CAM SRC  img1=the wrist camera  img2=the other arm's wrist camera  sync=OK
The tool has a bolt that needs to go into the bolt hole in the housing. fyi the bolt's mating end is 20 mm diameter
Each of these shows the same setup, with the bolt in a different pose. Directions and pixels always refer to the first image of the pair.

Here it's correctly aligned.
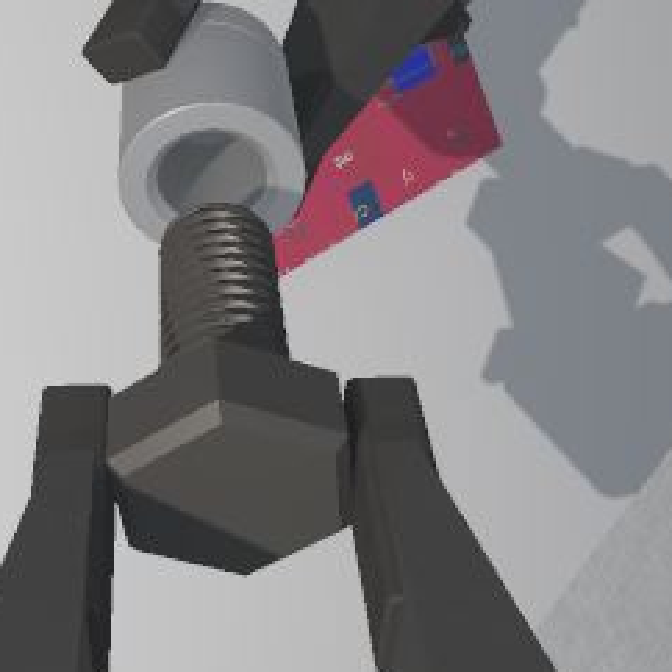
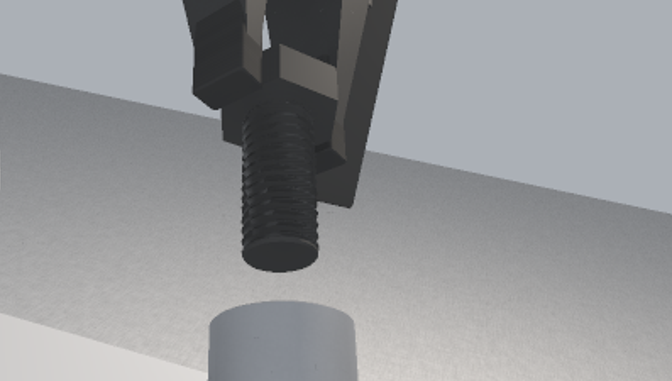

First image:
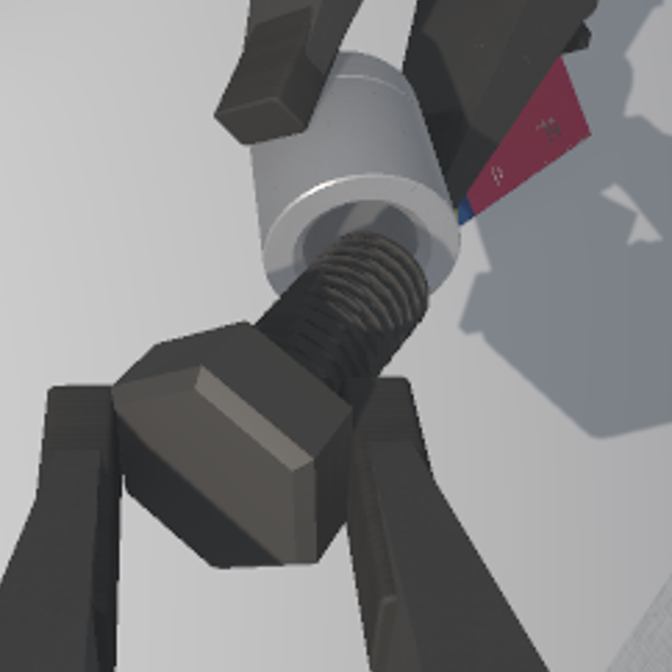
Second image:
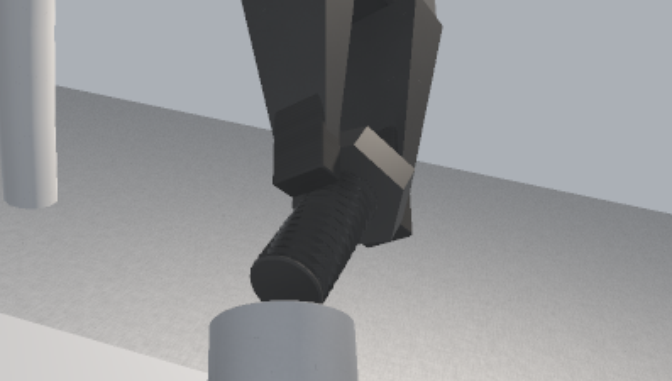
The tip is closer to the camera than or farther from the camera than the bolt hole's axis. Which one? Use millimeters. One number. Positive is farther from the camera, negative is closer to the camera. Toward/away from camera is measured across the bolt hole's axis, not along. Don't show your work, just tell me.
-1.5

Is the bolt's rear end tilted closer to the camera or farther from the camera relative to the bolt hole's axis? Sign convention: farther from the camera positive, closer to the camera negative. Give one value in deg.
-17

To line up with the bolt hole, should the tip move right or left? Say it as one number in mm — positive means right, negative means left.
-1.4

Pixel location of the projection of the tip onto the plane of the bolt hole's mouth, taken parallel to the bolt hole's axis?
(368, 246)

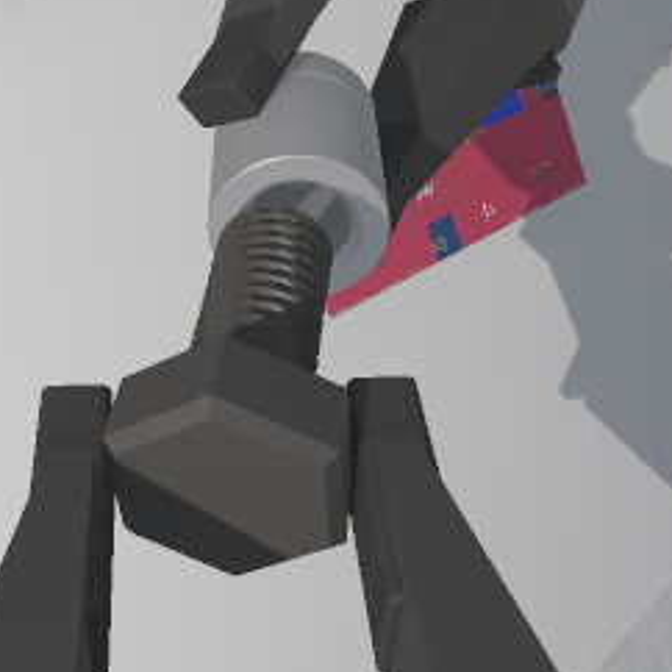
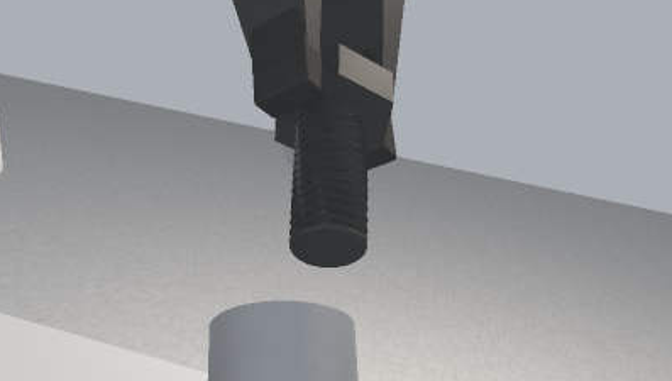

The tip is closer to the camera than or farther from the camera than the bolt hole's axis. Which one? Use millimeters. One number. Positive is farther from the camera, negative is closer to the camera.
-11.3

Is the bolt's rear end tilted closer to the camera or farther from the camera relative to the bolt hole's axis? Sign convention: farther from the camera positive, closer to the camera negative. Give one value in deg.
-1

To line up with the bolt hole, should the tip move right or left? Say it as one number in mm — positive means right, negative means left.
4.1

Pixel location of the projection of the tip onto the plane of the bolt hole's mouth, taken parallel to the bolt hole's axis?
(275, 183)

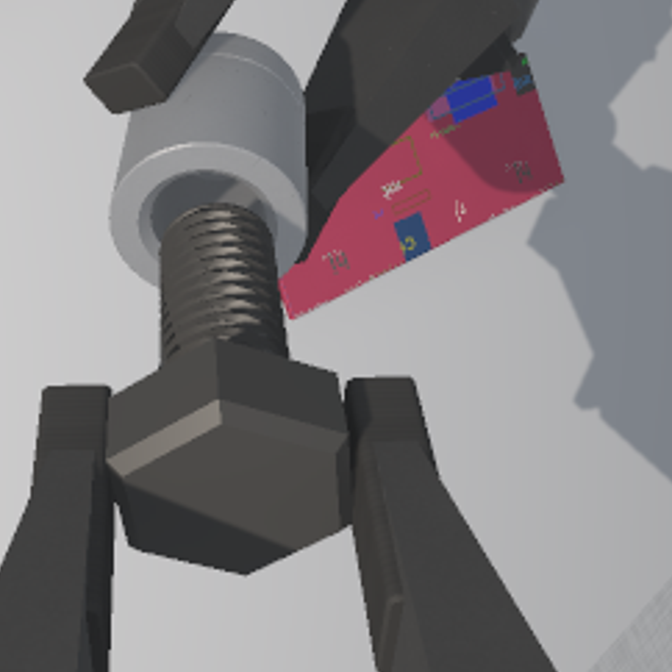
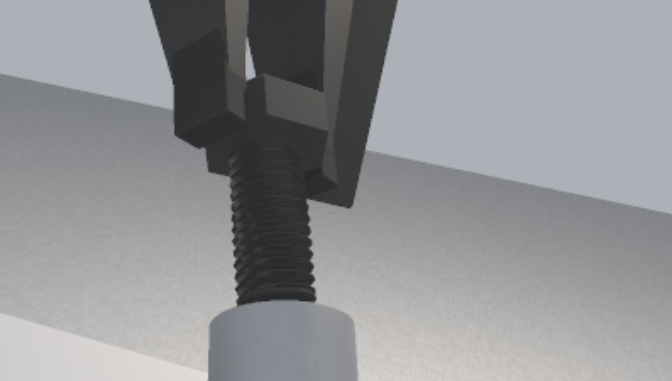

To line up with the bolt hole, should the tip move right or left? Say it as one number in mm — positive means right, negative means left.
-1.9

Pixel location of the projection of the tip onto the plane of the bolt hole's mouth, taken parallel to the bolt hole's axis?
(218, 227)

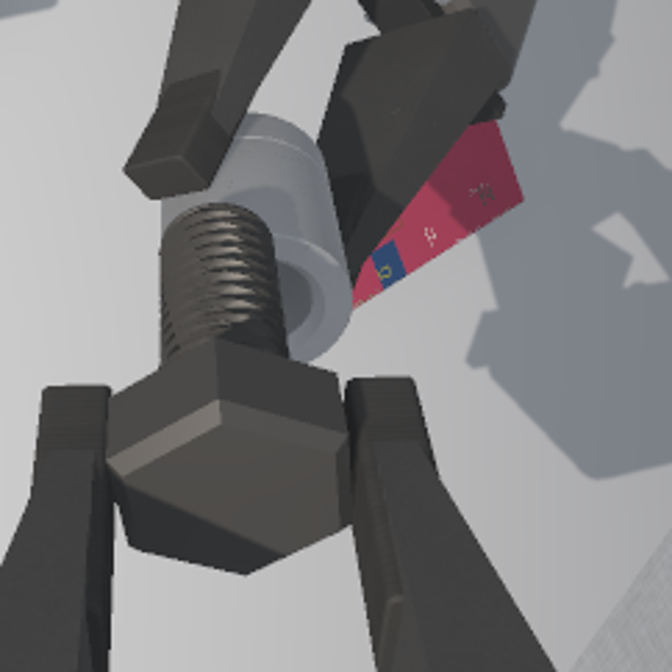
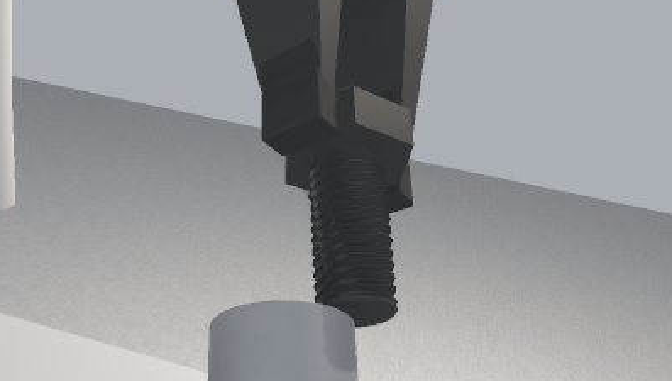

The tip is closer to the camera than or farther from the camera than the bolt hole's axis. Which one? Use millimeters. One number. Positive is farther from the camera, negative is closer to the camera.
-16.8

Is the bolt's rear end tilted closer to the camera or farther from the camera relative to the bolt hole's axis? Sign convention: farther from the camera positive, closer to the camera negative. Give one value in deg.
0

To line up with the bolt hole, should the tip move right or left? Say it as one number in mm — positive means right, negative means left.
6.2

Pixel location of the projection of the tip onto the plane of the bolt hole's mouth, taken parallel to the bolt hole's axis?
(216, 240)

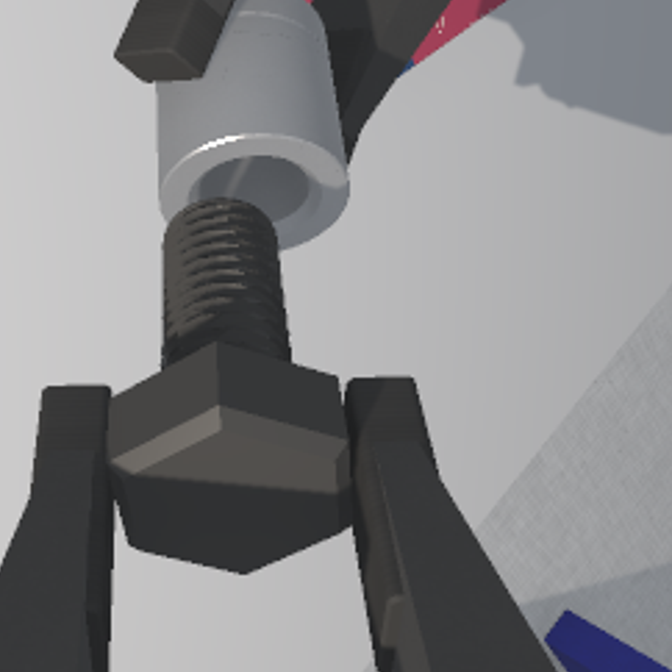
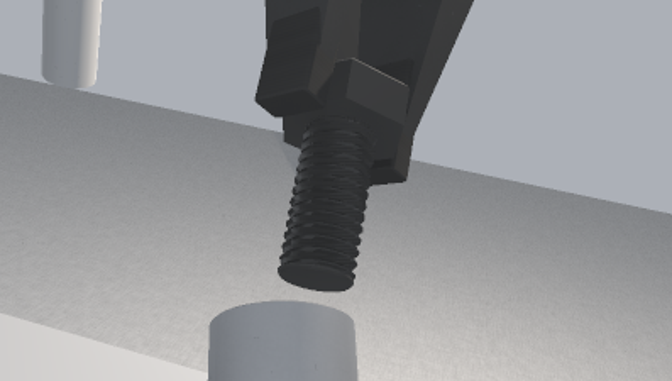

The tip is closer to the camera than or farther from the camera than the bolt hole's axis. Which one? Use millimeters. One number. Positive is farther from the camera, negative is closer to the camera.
-6.0

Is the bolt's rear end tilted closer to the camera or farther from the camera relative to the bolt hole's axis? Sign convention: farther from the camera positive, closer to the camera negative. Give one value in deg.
-13

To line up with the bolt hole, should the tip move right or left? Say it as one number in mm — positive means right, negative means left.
6.6

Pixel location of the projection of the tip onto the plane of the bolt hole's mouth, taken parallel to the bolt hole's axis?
(216, 182)
